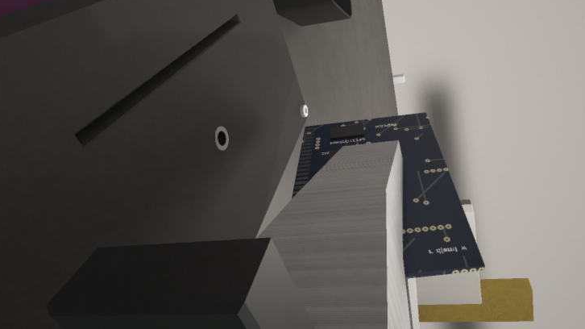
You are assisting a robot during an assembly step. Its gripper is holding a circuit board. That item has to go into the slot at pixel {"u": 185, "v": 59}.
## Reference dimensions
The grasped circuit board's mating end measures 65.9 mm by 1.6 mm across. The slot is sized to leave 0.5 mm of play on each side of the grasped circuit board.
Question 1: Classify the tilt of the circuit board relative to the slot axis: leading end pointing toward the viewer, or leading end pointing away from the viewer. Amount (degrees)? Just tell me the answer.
9° toward
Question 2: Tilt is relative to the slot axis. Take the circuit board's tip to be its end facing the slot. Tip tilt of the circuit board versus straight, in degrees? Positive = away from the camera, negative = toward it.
-9°
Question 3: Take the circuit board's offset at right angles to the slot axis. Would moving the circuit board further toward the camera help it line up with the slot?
Yes
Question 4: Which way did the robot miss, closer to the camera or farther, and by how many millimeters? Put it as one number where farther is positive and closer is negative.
+23 mm
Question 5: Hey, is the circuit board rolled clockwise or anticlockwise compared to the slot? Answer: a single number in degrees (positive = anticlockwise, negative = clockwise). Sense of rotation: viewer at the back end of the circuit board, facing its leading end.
-1
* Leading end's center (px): [294, 187]
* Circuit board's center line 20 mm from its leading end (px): [361, 180]
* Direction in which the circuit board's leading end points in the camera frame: [-0.99, 0.12, 0.02]
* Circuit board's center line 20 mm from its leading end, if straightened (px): [360, 182]
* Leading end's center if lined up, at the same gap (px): [241, 50]
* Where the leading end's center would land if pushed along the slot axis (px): [248, 191]
